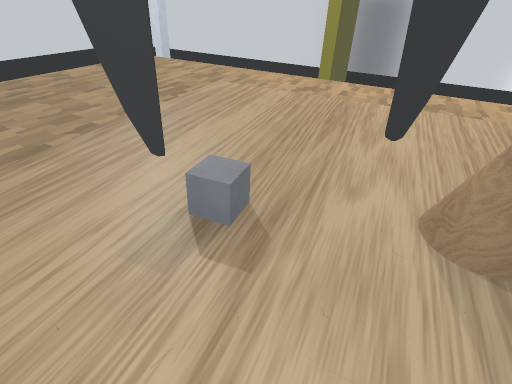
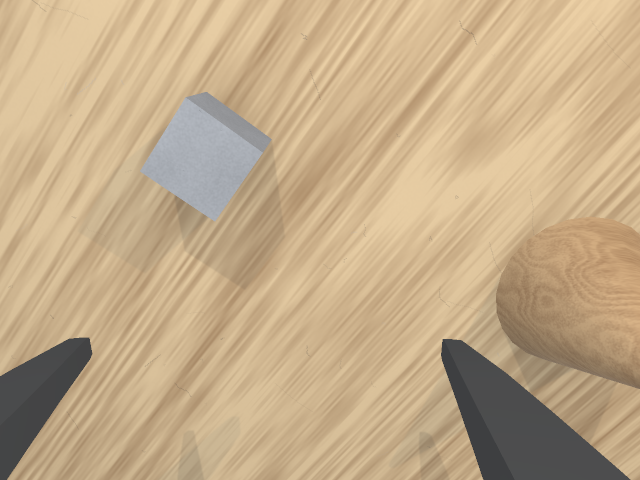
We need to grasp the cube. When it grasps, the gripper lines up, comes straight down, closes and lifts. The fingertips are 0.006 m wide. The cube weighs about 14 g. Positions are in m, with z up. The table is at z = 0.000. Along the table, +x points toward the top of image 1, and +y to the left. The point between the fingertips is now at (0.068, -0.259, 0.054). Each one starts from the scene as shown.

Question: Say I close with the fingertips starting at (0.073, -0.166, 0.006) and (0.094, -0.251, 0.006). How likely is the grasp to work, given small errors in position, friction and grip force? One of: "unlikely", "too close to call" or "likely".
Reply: unlikely

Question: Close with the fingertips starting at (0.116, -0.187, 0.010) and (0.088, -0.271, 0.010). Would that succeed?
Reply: Yes.

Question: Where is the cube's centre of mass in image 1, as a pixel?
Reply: (219, 188)
